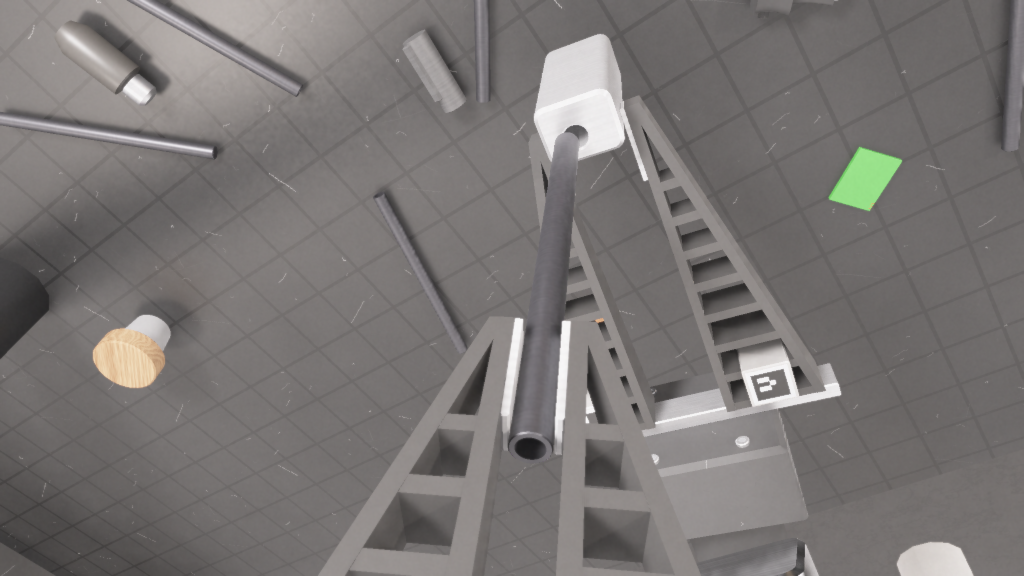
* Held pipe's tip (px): (566, 144)
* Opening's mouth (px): (575, 137)
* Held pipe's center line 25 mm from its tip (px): (562, 180)
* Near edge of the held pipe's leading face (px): (567, 132)
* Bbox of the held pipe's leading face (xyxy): [554, 132, 579, 155]
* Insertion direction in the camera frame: [0.10, -0.59, 0.80]
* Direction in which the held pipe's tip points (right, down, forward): [0.11, -0.58, 0.81]

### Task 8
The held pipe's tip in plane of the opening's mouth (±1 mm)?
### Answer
No
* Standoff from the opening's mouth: 4.8 mm
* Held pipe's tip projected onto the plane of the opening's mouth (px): (567, 137)
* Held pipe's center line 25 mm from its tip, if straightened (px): (563, 181)

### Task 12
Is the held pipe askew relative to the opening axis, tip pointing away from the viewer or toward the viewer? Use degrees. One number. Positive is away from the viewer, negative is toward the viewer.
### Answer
1

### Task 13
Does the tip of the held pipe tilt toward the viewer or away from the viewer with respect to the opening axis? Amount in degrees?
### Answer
1 deg away

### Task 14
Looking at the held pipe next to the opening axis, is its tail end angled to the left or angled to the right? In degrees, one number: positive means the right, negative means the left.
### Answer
-1

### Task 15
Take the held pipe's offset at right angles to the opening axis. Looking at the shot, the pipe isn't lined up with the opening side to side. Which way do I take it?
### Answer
Right

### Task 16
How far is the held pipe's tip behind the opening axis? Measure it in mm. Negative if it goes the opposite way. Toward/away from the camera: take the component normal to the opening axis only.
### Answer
0.2
